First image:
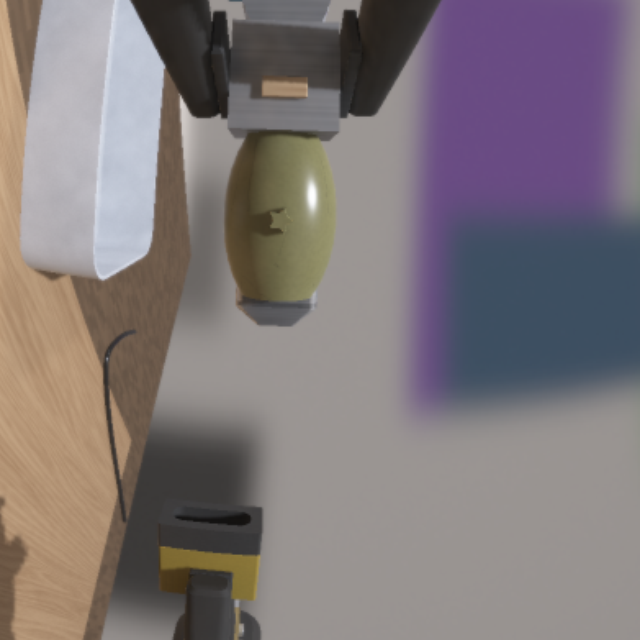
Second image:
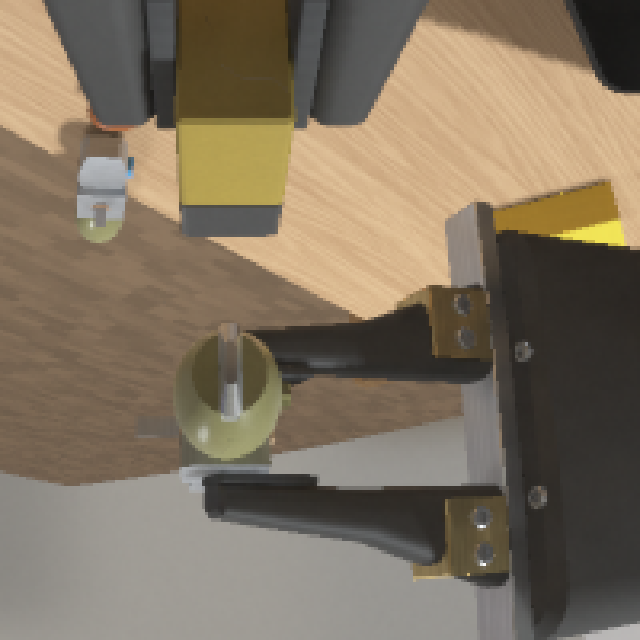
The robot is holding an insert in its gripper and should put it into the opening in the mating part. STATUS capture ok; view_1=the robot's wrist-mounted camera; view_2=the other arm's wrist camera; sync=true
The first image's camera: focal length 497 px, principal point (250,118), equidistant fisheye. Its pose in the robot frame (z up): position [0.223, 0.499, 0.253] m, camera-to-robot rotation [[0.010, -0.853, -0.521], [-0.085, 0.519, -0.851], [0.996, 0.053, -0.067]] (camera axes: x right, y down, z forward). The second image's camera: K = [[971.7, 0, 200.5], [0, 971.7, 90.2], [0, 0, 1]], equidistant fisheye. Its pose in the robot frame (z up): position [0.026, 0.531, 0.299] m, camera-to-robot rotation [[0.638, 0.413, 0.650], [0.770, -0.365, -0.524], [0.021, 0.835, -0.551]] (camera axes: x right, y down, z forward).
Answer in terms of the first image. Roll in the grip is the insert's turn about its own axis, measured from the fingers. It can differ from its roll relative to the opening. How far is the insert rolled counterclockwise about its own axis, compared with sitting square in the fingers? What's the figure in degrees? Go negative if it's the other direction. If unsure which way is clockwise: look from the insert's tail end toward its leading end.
-0.2

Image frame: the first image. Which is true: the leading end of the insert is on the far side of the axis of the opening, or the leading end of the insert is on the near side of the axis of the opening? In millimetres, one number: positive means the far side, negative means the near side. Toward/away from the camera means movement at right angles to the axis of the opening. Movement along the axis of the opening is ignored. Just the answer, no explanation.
-1.5

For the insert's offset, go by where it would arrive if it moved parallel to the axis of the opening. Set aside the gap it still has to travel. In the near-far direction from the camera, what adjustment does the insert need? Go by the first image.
Move it farther from the camera.

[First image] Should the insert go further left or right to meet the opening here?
left

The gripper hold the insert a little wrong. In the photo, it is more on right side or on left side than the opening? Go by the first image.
Right side

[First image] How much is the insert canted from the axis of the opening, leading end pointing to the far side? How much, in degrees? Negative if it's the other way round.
-0.5

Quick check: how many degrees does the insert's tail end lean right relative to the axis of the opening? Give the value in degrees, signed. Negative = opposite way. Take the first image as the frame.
-1.0
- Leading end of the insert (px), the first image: (275,324)
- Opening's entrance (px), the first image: (211,516)
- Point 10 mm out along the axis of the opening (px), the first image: (213,482)
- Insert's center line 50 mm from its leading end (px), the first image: (284,70)
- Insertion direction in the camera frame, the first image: [-0.06, 0.99, -0.14]
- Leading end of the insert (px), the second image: (231,362)
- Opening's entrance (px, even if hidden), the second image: (228,146)
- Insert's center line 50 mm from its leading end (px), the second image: (223,429)
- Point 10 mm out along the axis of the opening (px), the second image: (227,186)
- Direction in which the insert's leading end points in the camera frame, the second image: [0.00, -0.53, -0.85]
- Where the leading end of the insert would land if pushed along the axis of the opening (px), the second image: (241,230)
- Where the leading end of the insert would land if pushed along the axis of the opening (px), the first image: (259,523)
